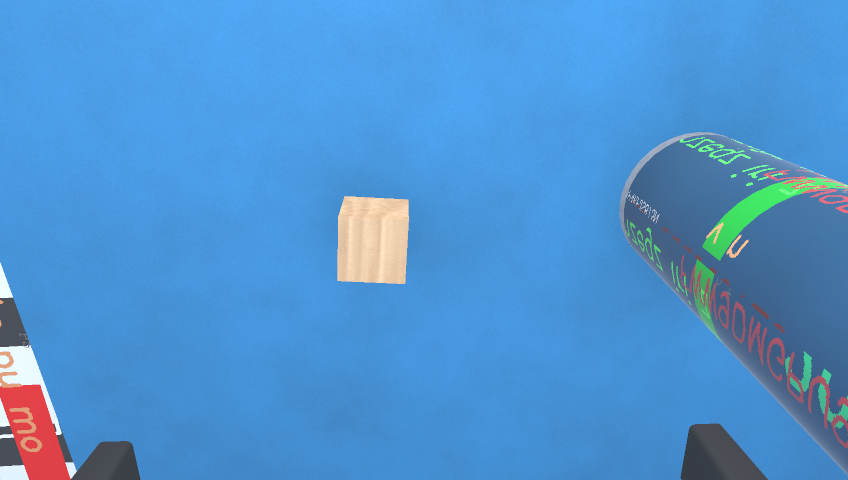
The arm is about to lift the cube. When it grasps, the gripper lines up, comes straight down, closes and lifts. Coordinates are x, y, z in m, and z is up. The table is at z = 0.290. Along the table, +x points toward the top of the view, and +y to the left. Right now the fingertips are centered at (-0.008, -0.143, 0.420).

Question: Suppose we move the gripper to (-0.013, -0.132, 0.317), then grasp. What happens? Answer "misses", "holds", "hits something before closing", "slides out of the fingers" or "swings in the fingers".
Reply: misses

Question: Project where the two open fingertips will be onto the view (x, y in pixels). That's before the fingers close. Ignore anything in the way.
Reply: (234, 261) and (517, 254)

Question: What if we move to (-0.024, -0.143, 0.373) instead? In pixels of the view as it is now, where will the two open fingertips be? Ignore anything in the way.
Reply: (225, 388) and (595, 377)

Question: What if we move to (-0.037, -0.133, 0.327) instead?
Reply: (236, 339) and (520, 331)

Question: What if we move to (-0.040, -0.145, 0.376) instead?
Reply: (236, 448) and (601, 437)
